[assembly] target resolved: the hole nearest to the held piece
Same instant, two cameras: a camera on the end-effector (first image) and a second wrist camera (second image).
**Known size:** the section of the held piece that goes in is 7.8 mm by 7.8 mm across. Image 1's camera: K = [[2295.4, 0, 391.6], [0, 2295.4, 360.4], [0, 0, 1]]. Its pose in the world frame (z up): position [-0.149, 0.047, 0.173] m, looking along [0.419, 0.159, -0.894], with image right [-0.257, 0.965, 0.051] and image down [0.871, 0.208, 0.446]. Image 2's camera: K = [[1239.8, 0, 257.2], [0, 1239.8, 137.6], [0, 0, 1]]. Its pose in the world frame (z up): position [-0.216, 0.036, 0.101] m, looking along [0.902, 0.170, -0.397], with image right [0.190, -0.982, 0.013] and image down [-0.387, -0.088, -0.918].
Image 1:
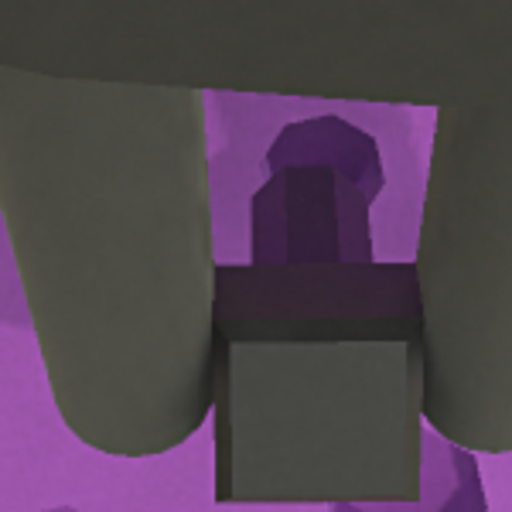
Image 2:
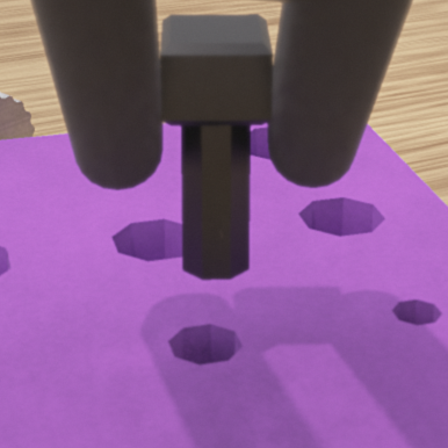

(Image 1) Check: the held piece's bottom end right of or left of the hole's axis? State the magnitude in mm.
left, 1.1 mm
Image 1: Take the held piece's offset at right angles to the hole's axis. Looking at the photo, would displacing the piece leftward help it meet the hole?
No
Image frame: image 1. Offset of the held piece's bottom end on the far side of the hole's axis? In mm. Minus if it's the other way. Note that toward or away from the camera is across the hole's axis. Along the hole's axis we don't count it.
-1.7
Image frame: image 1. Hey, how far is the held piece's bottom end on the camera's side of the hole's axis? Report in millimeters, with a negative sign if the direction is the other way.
1.7
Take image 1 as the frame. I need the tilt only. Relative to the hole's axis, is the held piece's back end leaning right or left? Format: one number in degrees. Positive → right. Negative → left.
0
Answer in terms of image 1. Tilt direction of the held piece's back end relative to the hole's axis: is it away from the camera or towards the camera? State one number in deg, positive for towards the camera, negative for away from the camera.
0
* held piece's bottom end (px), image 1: (308, 218)
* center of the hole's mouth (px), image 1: (322, 173)
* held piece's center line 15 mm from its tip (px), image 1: (313, 313)
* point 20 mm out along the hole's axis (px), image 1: (330, 288)
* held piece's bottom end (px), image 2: (215, 263)
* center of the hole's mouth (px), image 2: (205, 343)
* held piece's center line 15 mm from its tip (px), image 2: (215, 146)
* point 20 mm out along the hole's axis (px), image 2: (204, 197)
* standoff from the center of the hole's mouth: 12.1 mm
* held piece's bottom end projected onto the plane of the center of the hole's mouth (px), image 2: (215, 350)
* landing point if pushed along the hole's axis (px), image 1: (305, 152)
